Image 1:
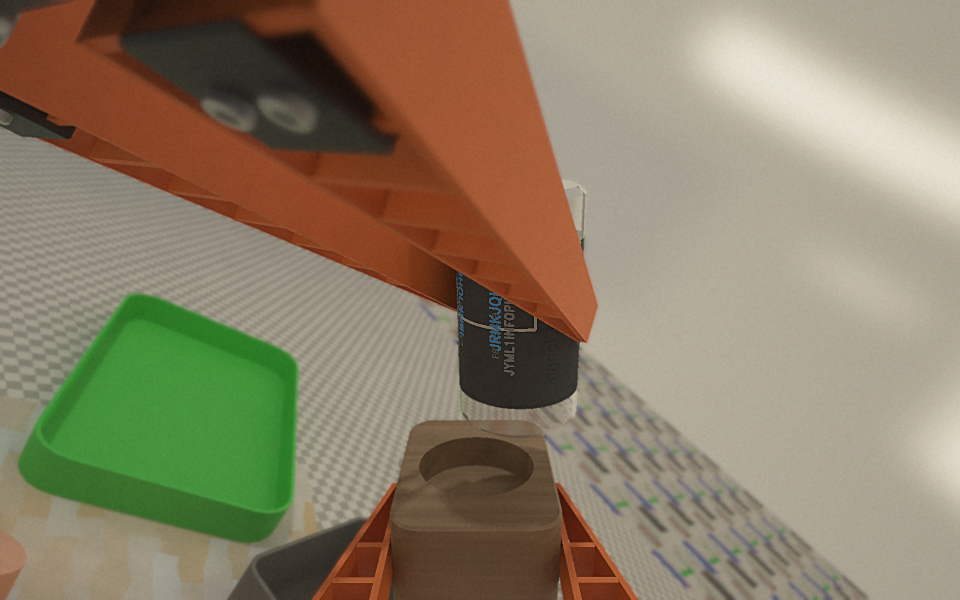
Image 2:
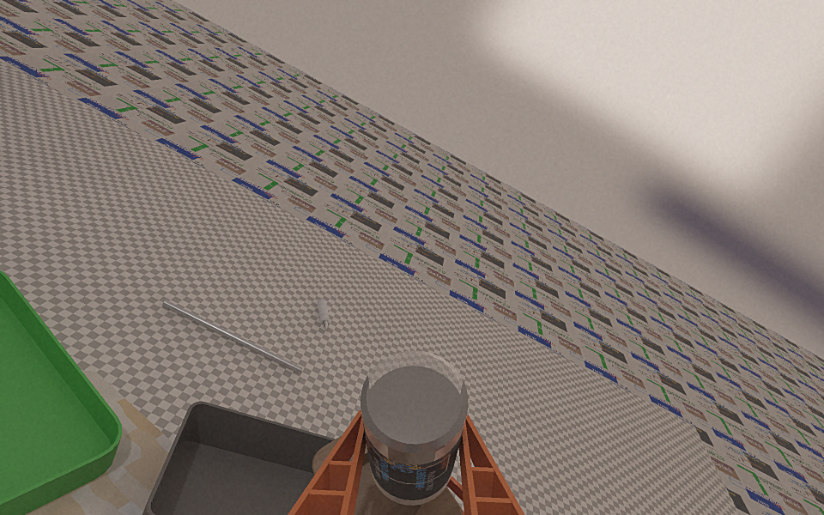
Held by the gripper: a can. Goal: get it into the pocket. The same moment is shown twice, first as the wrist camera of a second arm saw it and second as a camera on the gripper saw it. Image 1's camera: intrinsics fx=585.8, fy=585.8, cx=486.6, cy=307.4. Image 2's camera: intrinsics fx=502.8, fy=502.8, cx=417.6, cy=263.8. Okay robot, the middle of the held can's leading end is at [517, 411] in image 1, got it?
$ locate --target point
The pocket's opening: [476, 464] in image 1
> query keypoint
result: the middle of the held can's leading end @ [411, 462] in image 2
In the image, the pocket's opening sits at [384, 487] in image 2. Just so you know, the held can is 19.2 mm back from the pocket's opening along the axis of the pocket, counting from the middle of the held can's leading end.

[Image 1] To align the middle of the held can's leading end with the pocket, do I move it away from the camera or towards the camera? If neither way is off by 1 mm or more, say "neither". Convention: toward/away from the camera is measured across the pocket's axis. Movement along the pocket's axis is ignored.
away
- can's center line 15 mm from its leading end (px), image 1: [518, 363]
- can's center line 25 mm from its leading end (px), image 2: [412, 440]
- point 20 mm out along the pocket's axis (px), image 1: [476, 403]
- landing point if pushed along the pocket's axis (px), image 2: [412, 479]
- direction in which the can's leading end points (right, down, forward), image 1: [0.01, 0.95, 0.32]
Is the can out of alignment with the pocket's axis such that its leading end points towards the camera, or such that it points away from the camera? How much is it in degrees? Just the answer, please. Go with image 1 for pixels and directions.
4° away
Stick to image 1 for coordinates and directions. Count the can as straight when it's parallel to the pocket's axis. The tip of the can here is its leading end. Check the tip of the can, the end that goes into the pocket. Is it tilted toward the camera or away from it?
Away from it
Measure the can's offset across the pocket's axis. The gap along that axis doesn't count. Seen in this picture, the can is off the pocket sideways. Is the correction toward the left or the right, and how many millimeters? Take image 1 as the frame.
Toward the left, 11.9 mm
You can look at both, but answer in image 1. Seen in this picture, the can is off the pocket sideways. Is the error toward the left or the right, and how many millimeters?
Toward the right, 11.9 mm
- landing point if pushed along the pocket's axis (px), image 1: [516, 470]
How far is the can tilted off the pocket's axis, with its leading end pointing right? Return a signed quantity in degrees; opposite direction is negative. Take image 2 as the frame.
-1
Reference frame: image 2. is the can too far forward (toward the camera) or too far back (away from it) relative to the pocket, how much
too far back, 2.2 mm
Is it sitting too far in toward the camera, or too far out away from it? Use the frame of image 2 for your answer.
Too far out away from it
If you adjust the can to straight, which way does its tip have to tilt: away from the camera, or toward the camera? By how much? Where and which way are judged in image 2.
Toward the camera, 4 degrees
